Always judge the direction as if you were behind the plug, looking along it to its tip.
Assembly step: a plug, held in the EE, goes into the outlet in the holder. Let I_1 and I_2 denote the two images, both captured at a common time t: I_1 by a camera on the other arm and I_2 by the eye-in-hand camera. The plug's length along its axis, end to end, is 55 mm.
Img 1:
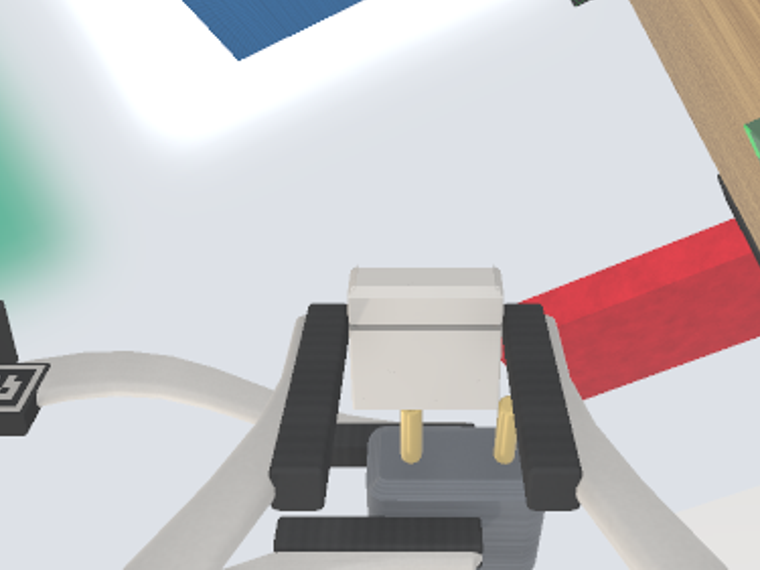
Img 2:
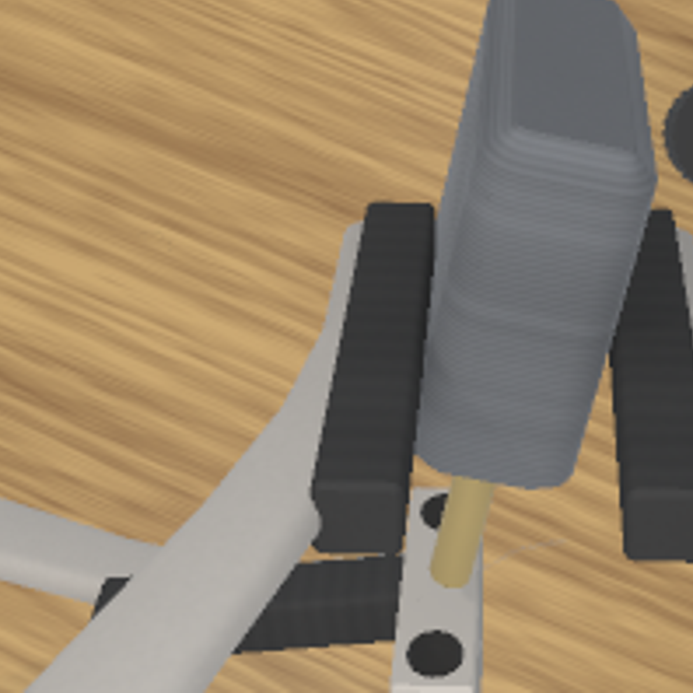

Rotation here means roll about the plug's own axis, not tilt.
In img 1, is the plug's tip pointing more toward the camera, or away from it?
Toward
